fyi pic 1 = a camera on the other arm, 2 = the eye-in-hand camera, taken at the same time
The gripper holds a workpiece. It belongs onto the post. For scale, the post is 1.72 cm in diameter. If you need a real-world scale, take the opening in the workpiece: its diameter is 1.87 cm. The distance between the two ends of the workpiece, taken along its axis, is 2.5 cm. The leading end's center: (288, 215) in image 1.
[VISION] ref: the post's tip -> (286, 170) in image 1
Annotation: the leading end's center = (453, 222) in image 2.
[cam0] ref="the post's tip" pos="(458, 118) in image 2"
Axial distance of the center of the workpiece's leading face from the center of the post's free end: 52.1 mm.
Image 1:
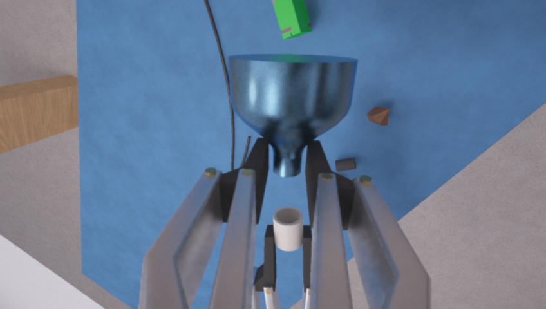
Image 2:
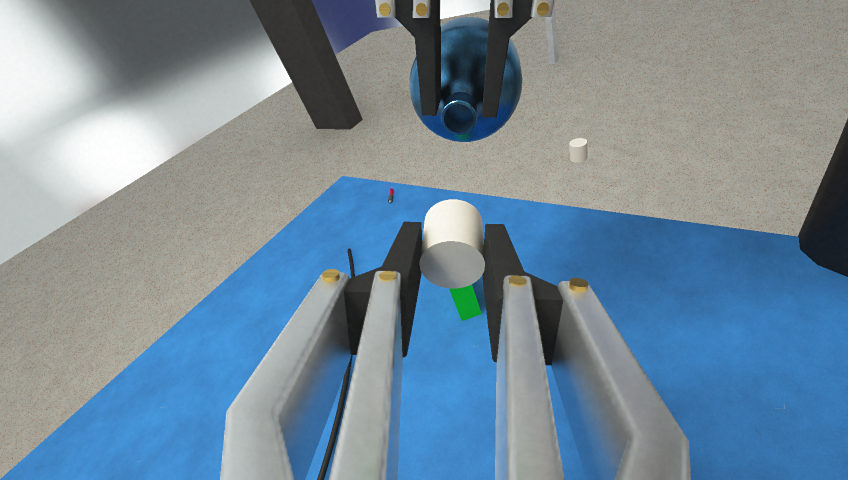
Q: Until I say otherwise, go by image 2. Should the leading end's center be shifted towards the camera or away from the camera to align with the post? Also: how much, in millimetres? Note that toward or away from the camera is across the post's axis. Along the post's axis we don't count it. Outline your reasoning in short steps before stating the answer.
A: Image 2: leading end at (453, 222), post at (458, 118)
Image 1: leading end at (288, 215), post at (286, 170)
Let g be the gap along the axis, d the offset away from image 2's camera, and s the offset to the right in image 2
s ≈ 5.1 mm
In image 2 it looks 40.1 mm out along the axis: 0.38 g + 0.92 d - 0.03 s = 40.1
In image 1 it looks 35.0 mm out along the axis: 0.88 g - 0.48 d - 0.06 s = 35.0
Solving: g = 52.2 mm, d = 22.2 mm
So: 22.2 mm towards
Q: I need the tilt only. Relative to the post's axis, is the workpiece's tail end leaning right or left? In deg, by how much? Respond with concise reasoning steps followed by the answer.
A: Leading end at (453, 222)
20 mm back along its center line: (452, 255)
If it were straight, that would be at (448, 255)
The difference has a component of 3.7 px right
At about 2.72 px/mm, that's 3.7 / 2.72 = 1.4 mm
Its tail end leans asin(1.4 / 20) = 4° that way, so its leading end points left
So: 4° right
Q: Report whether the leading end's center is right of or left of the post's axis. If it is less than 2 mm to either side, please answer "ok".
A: Right
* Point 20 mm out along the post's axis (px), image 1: (285, 197)
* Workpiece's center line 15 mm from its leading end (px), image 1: (288, 230)
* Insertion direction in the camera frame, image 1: [0.02, -0.91, -0.42]
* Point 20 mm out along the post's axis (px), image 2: (455, 137)
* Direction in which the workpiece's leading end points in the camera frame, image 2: [0.08, -0.64, 0.76]
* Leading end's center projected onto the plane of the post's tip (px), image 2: (462, 161)
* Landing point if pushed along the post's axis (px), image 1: (291, 155)
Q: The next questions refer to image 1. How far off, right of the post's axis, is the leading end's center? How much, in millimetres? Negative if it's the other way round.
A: 2.3
